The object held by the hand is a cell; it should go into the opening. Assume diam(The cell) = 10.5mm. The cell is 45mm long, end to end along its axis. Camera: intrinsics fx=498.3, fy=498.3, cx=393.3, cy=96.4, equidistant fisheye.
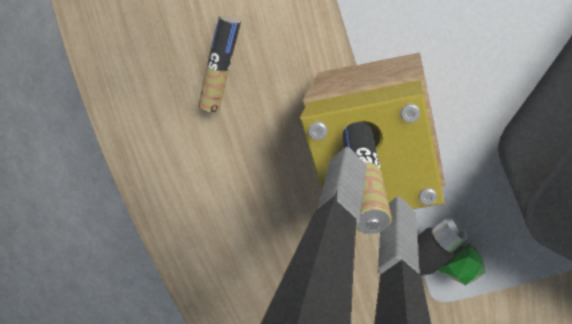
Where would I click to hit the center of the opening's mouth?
(364, 138)
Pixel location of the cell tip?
(357, 134)
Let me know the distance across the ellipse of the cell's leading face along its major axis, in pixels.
29
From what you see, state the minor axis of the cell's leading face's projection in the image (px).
24
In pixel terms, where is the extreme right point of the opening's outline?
(380, 140)
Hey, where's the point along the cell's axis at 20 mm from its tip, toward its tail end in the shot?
(363, 169)
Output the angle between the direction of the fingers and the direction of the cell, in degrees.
14.9
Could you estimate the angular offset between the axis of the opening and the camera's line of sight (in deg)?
24.0
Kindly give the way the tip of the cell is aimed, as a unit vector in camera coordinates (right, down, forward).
[-0.16, -0.50, 0.85]
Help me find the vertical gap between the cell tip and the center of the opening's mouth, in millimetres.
1
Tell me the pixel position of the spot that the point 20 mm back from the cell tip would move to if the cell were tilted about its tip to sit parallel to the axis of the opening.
(352, 159)
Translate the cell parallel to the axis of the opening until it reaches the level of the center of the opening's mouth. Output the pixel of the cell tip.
(357, 132)
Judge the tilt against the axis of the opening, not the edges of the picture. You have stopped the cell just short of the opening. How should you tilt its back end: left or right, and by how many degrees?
Left, 11.7°
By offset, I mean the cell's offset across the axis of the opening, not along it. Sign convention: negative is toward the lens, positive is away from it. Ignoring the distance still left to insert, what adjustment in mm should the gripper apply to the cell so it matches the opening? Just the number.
2
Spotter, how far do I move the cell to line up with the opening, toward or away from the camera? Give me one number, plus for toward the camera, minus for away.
-2 mm
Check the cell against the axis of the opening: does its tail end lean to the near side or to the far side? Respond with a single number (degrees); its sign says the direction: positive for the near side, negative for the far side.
-9.3
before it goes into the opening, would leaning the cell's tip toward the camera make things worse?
yes
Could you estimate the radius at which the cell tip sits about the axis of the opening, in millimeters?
3
